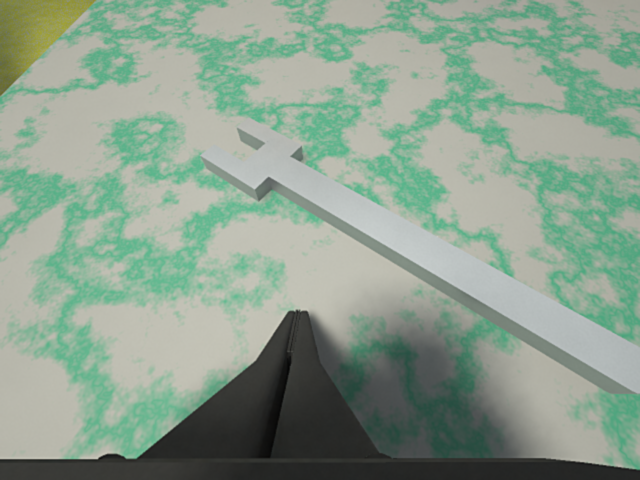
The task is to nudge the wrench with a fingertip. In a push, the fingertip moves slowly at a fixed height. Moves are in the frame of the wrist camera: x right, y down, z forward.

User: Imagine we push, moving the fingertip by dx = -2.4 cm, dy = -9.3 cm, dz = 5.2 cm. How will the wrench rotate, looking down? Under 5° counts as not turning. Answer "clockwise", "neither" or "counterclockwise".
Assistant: clockwise
